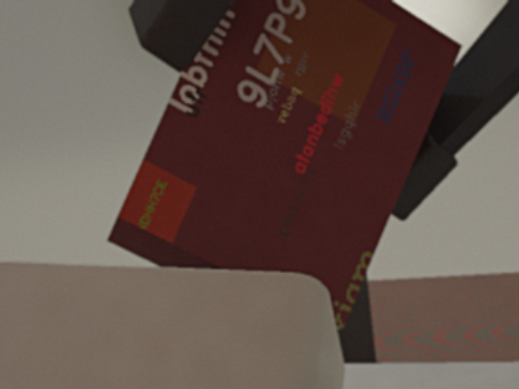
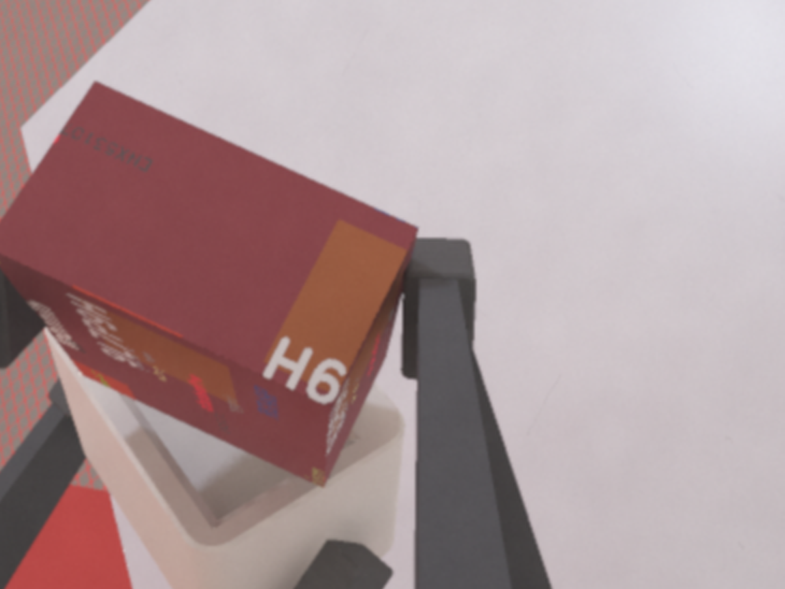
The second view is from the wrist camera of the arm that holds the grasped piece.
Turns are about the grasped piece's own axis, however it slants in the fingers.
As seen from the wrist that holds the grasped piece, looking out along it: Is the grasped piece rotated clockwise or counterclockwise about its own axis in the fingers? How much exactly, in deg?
Clockwise, 23°
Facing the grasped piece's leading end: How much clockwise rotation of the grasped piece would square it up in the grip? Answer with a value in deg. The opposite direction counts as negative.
23
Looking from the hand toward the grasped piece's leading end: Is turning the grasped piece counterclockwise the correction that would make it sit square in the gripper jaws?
Yes
